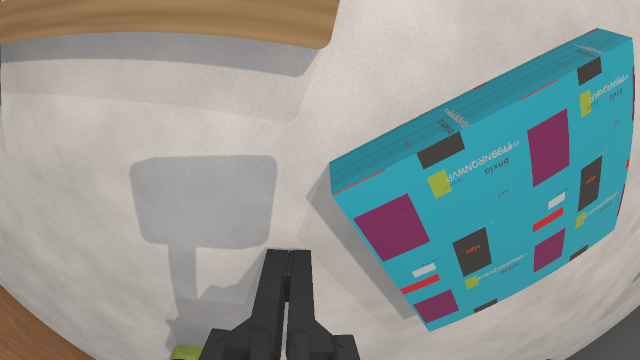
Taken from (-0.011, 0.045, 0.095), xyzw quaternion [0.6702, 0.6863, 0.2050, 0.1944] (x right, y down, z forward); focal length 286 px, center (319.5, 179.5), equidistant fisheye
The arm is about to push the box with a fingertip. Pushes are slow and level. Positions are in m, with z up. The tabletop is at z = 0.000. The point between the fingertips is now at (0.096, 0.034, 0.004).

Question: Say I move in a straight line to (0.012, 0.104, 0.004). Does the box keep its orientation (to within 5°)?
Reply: No

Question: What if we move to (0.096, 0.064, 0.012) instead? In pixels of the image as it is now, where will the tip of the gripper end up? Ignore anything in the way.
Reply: (353, 278)

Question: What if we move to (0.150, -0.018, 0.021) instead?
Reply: (209, 333)

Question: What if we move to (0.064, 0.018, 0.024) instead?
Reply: (240, 247)

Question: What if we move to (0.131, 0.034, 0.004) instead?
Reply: (293, 303)
